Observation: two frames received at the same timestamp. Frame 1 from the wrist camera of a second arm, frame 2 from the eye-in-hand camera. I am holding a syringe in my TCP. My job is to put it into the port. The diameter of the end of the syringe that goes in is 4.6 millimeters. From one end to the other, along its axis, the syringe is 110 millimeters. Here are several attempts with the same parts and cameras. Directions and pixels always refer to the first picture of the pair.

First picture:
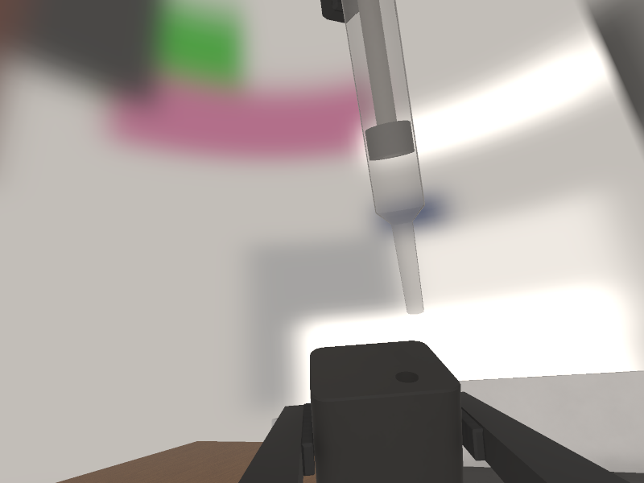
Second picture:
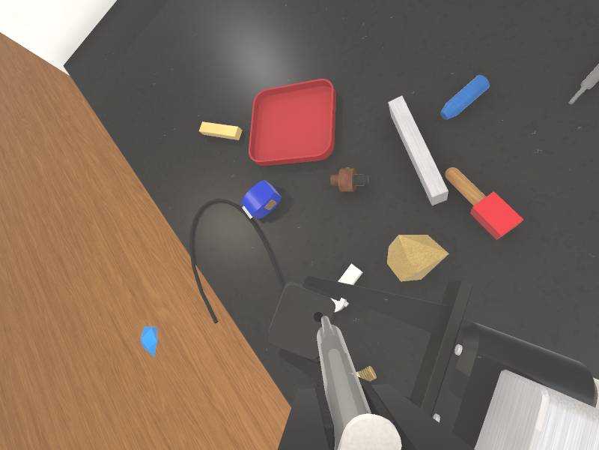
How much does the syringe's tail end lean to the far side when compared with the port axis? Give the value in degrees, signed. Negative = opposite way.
-3
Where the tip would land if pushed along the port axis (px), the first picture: (418,378)

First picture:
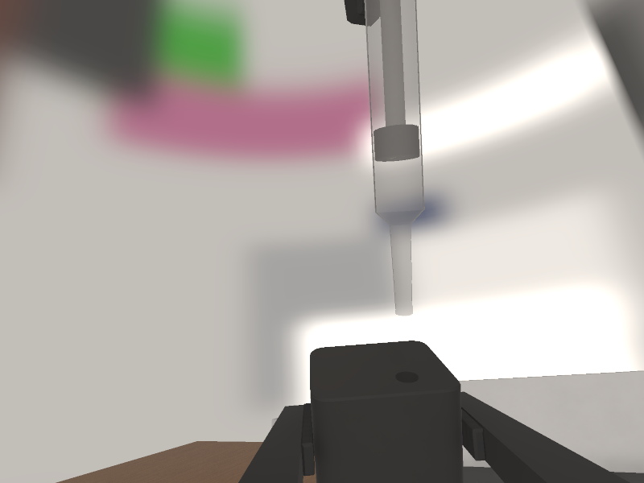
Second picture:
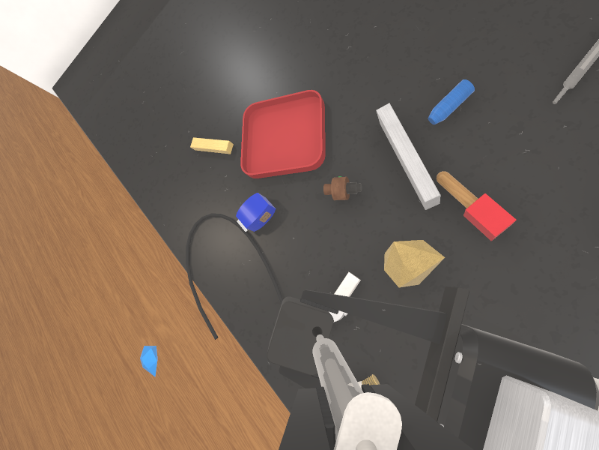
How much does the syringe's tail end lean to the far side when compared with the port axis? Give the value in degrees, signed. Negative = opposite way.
0
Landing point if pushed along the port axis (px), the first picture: (406,377)
